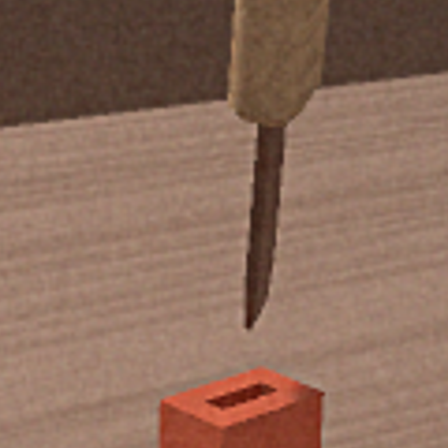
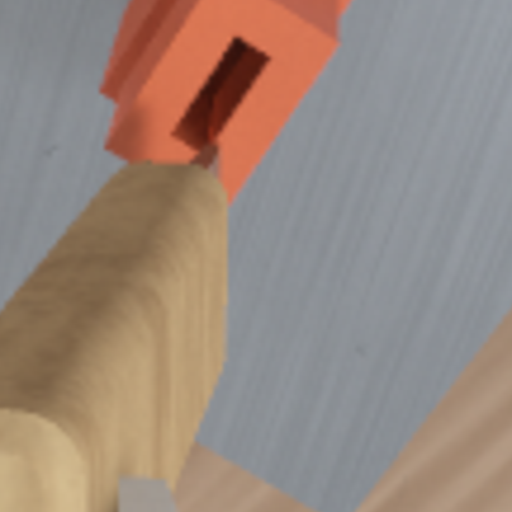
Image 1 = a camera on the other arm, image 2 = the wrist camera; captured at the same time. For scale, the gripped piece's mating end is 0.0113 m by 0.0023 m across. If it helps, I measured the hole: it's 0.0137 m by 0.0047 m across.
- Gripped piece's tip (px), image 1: [255, 315]
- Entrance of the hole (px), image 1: [242, 396]
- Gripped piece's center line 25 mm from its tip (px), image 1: [267, 178]
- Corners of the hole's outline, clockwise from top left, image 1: [204, 401], [261, 382], [280, 390], [223, 409]
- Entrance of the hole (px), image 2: [220, 96]
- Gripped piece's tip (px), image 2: [213, 192]
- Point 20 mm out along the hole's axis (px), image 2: [212, 153]
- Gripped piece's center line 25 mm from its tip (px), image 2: [184, 244]
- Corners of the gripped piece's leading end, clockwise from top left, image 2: [209, 142], [220, 142], [217, 243], [207, 242]
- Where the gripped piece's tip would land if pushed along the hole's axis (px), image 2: [218, 156]
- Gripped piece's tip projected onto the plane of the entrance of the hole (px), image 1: [253, 381]
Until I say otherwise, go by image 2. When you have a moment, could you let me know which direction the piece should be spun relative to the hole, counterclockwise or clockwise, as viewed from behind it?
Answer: Clockwise
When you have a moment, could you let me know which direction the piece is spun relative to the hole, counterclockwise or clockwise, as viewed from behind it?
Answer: Counterclockwise
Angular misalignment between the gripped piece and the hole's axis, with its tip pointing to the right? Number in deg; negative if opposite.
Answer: +5
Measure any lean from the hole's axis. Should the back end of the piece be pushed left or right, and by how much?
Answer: Right, 5°
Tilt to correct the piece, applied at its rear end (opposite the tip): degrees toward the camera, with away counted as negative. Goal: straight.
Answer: -7°
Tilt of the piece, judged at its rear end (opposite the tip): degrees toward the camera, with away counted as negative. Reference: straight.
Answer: 7°
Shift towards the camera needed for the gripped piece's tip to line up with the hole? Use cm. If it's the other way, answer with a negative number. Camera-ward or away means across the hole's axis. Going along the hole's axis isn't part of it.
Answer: +0.70
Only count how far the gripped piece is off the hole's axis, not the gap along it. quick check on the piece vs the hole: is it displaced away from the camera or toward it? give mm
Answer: away from the camera, 7.0 mm
